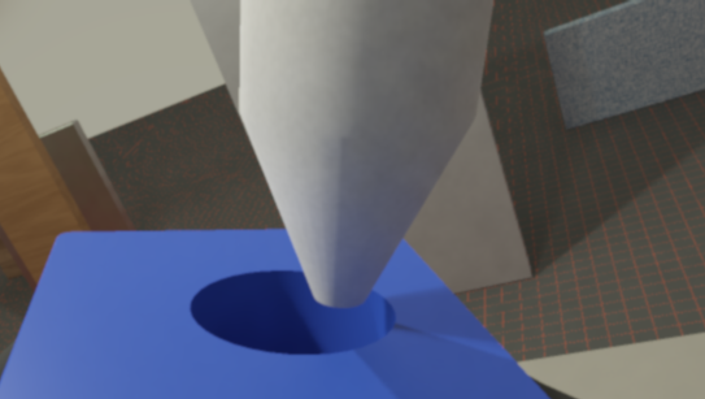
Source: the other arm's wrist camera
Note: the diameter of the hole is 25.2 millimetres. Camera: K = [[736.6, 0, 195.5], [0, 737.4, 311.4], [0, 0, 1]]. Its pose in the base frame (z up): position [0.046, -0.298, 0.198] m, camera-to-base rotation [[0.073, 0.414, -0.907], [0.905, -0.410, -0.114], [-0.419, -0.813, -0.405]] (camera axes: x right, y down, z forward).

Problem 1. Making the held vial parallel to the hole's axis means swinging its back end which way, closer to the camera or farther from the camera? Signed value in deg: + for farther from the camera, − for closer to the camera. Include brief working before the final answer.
If it were straight, the held vial would be seen about 67° from end-on
It's seen about 65° from end-on
Its back end leans 67 - 65 = 2° closer to the camera, so its tip points farther from the camera
Answer: 2
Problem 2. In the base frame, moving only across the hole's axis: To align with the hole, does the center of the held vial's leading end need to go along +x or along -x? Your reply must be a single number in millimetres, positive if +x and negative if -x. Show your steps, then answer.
Move right ≈ -5.7 mm, along [0.25, 0.88, -0.41]
Move farther from the camera ≈ 0.8 mm, along [-0.97, 0.22, -0.10]
x: -5.7 × 0.25 + 0.8 × -0.97 = -2.2 mm
Answer: -2.2
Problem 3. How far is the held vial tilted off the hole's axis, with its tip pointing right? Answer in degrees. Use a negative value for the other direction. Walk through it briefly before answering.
Tip at (339, 296)
30 mm back along its center line: (360, 31)
If it were straight, that would be at (363, 30)
The difference has a component of 3.0 px left
At about 9.91 px/mm, that's 3.0 / 9.91 = 0.3 mm
Its back end leans asin(0.3 / 30) = 1° that way, so its tip points right
Answer: 1
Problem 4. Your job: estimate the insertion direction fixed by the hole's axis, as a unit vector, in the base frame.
[0.00, -0.42, -0.91]
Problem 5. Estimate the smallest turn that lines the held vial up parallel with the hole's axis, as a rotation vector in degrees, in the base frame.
[-1, -2, 1]
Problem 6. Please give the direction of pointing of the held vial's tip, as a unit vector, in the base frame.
[-0.04, -0.40, -0.91]
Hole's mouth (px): (291, 307)
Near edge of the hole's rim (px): (284, 354)
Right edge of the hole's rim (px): (395, 314)
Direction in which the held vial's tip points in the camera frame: [0.02, 0.89, 0.45]
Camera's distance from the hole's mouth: 9.2 cm
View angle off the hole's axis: 66°
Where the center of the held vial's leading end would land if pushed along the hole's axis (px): (338, 313)
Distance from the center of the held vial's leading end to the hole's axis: 5.8 mm
